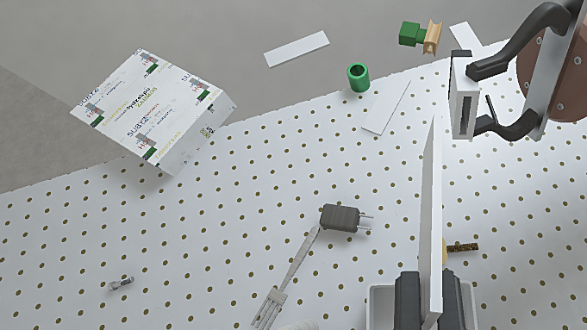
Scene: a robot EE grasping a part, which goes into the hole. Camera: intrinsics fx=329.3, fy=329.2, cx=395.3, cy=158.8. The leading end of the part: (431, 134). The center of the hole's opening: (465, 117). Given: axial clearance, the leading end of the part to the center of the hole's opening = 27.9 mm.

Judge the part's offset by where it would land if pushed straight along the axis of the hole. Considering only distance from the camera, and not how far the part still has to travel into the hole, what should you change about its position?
Move it farther from the camera
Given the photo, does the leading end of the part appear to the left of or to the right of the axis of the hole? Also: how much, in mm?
Left, 18.7 mm
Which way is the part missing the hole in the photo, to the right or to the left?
It's missing it to the left.
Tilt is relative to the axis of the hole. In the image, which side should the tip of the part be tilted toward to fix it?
Left
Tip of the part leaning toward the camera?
Yes
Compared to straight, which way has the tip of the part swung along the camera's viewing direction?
Toward the camera
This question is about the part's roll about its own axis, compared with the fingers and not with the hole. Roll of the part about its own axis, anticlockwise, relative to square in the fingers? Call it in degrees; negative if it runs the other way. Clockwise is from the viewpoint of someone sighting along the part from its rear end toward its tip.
-12
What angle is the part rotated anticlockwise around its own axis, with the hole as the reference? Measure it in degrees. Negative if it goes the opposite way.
-10
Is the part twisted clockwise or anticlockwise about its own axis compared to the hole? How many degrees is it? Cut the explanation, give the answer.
Clockwise, 10°
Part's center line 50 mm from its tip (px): (429, 220)
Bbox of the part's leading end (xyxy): [423, 113, 441, 153]
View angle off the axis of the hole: 39°
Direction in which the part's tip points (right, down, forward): [0.09, -0.74, 0.66]
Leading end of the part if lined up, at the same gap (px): (470, 150)
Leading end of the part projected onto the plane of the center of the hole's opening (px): (430, 101)
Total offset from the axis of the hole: 23.2 mm
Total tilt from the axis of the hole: 3°
